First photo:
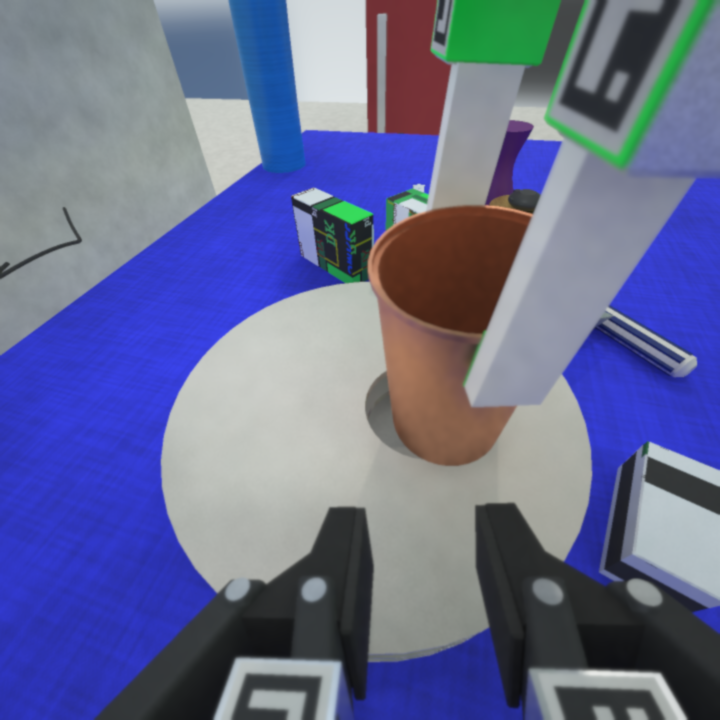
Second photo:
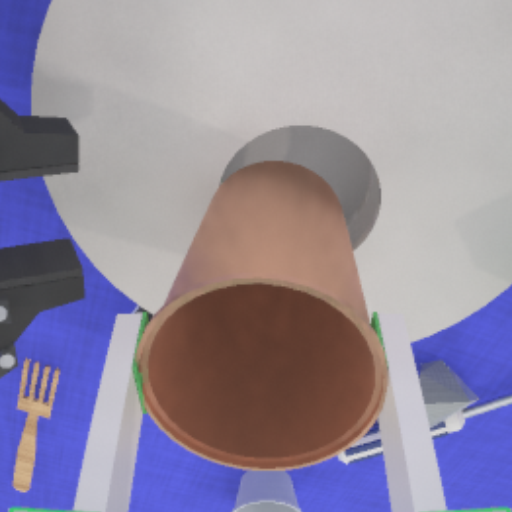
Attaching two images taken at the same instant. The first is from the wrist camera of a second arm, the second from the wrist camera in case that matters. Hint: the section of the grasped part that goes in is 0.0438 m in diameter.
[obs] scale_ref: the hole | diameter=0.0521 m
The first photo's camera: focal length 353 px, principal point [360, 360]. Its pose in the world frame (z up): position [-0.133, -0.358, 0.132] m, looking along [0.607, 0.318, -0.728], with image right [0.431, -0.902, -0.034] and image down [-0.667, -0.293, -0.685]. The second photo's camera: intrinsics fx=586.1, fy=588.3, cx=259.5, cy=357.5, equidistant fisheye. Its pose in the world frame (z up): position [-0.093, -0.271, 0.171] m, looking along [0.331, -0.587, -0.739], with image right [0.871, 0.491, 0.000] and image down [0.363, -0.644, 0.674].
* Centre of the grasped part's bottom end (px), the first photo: [445, 416]
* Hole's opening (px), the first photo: [424, 405]
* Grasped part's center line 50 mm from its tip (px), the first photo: [460, 334]
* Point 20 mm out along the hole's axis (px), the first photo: [429, 375]
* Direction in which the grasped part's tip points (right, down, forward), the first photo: [0.09, 0.63, 0.77]
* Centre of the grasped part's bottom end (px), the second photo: [275, 224]
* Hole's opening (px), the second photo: [299, 202]
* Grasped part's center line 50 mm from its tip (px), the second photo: [267, 313]
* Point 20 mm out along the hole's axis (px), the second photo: [303, 234]
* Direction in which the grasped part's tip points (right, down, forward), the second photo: [0.06, -0.63, 0.78]
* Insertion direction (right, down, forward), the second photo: [0.00, -0.67, 0.74]
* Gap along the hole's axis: 0.2 cm
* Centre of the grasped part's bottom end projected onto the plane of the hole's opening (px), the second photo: [275, 221]
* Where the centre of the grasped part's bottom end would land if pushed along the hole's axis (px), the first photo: [444, 418]
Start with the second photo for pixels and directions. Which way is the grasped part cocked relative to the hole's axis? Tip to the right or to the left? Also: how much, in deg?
Right, 3°
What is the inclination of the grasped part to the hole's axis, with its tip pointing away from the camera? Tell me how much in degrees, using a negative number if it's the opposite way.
4
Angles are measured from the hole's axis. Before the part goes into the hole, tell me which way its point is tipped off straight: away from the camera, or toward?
Away
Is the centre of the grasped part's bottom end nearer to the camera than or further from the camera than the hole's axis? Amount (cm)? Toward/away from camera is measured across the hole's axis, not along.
Further, 0.6 cm
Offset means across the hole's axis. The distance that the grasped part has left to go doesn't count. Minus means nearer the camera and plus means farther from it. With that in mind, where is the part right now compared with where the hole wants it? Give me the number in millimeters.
+6 mm
